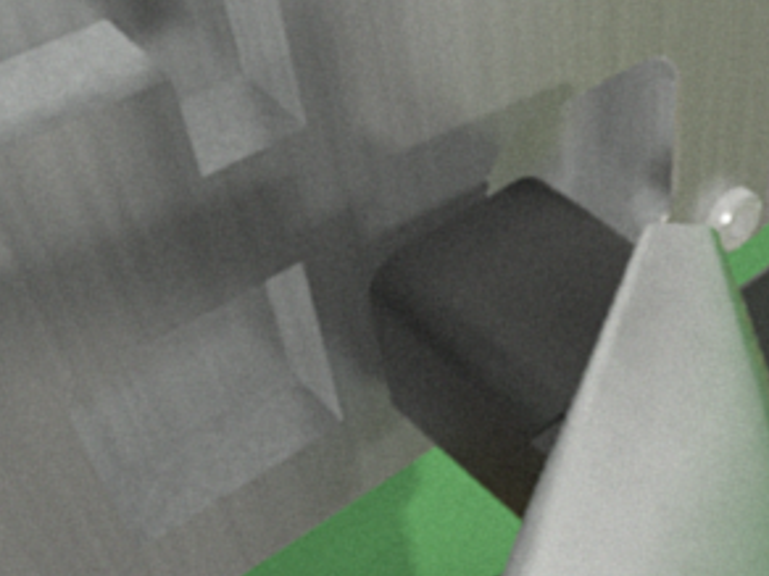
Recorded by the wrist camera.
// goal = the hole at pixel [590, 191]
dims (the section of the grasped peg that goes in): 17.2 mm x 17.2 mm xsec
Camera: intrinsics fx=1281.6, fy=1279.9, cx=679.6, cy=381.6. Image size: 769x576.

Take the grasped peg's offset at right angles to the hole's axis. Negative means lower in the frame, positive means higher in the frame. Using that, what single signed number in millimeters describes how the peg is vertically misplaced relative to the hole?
-12.7 mm

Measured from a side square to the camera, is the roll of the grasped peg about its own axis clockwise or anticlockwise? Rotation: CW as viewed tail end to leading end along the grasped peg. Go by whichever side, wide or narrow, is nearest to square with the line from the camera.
Clockwise

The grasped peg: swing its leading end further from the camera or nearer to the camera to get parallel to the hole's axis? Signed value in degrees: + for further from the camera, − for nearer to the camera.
-1

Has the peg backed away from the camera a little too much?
No

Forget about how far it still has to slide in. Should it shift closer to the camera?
No

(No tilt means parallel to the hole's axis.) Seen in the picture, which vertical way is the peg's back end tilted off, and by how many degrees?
Up, 2°

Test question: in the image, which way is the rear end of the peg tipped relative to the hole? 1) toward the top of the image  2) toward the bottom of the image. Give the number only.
1

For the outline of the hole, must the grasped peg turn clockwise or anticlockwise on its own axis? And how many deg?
0°

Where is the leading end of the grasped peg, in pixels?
[470, 298]

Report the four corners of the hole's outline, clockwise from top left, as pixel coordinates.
[487, 148], [680, 43], [672, 225], [505, 330]

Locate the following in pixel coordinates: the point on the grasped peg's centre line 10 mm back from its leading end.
[557, 366]

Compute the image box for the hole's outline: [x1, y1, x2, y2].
[487, 43, 680, 330]

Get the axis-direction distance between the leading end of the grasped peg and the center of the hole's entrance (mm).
1.8

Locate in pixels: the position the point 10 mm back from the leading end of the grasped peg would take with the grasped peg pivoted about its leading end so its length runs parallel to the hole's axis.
[554, 370]

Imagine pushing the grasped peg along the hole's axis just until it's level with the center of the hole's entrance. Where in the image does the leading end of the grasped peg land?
[456, 286]
